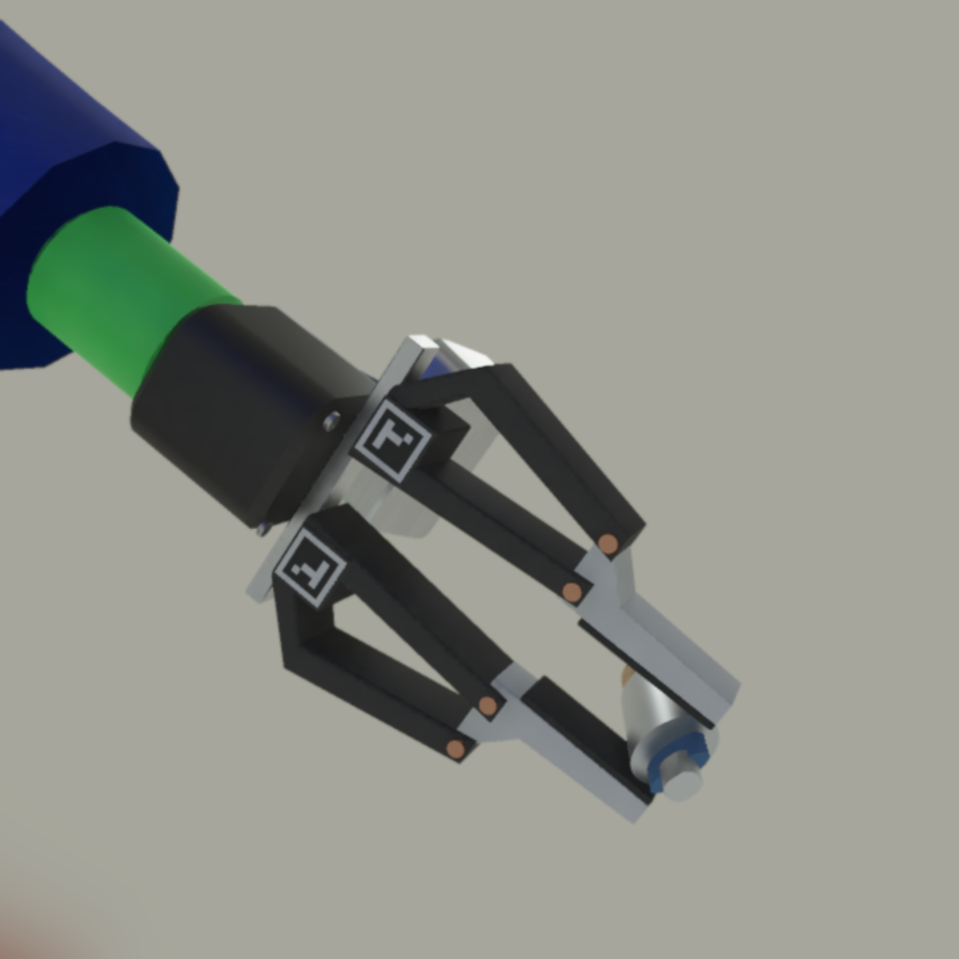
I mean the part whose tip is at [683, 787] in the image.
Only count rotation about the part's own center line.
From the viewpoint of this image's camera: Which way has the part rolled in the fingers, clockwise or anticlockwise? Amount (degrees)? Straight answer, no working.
clockwise, 18°
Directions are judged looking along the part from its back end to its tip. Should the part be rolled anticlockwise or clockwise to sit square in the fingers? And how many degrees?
clockwise, 18°
